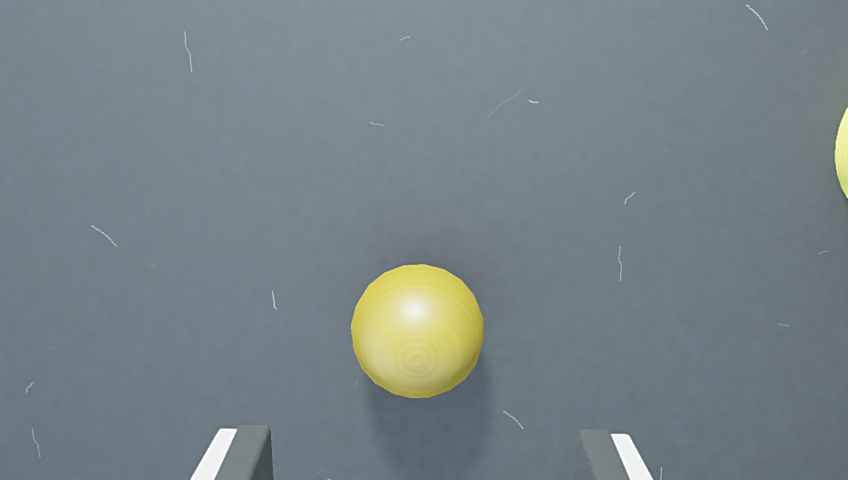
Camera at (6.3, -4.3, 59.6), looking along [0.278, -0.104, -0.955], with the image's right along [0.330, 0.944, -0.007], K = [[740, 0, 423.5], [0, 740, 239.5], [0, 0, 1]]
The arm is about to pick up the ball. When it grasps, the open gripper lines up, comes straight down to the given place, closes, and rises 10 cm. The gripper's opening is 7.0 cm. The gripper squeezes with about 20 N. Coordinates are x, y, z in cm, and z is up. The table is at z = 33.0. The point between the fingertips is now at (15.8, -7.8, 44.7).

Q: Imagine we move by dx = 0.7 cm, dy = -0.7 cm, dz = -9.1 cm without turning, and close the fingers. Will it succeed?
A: Yes.
